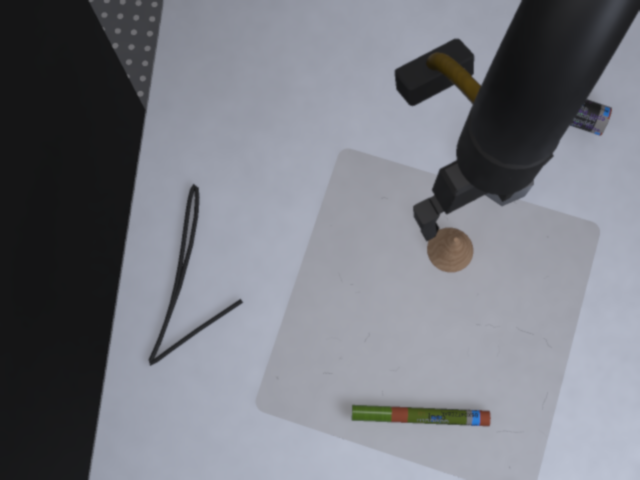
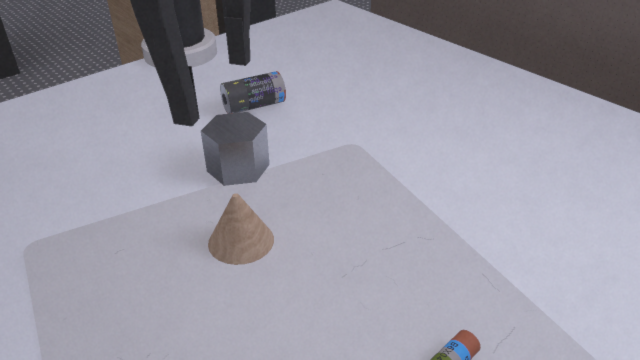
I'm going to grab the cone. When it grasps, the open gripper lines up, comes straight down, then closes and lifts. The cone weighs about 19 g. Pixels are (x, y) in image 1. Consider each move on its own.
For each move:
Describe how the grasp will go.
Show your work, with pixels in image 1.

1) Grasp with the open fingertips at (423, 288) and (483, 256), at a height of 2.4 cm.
Way in: clear.
Between the pads: nothing. They close 0.7 cm to the side of it.
Answer: The fingers miss it, and close on air.

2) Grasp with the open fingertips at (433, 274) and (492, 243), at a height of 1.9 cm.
Way in: clear.
The fingers overlap it by 0.6 cm from their tips.
They meet a corner or a slope.
That's too steep for friction to hold.
Answer: It slips out as the fingers close.
